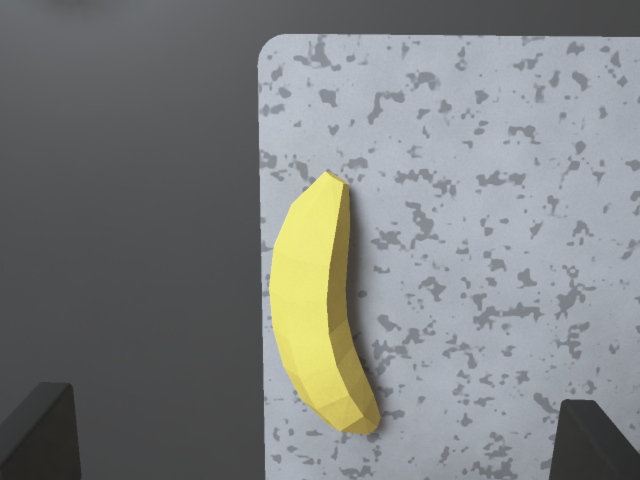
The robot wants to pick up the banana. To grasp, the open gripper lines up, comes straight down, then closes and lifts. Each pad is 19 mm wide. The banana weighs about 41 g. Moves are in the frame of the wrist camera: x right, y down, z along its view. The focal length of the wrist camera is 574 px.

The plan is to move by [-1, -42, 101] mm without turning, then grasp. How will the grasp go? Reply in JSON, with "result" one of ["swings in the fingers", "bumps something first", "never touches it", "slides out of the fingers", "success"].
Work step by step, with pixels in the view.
Open fingertips: [190, 229] and [441, 237]
Their height above the table: 6 mm
Way in: clear.
The fingers overlap it by 18 mm from their tips.
Width at the pads: 28 mm
Once gripped, the pads press on it head-on.
Weight: about 41 g
Center of mass: [320, 321], 32 mm horizontally from the middle of where it's gripped
The pads can hold that.
Answer: {"result": "success"}
